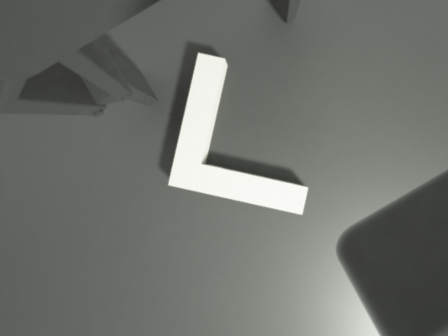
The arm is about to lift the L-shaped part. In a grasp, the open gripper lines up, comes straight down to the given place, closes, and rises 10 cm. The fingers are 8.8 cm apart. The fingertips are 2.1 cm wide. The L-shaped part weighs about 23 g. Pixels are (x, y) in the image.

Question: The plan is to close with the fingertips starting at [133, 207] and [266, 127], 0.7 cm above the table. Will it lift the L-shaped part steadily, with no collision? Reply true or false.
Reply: true
